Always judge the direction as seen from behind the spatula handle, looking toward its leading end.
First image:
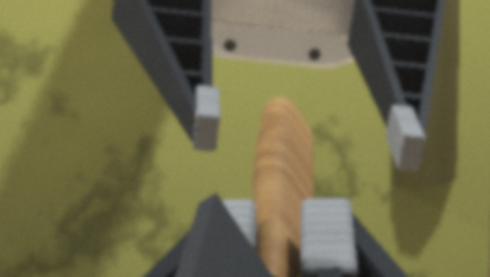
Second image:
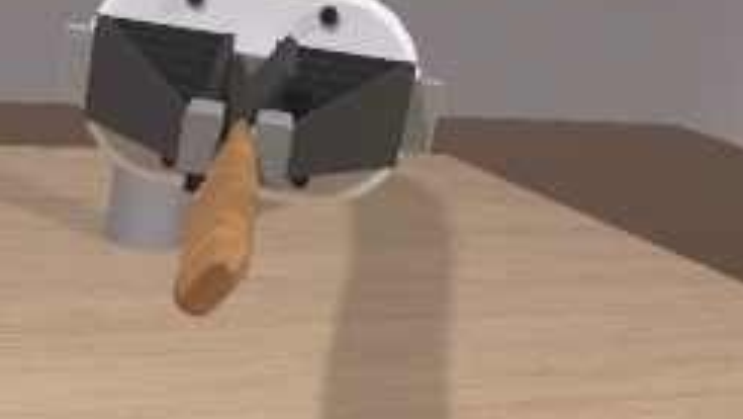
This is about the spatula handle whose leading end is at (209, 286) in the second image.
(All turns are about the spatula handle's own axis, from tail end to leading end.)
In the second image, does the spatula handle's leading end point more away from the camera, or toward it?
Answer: Toward
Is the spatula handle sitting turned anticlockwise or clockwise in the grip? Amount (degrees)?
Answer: Anticlockwise, 32 degrees
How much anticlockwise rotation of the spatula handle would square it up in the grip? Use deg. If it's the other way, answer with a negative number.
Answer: -32
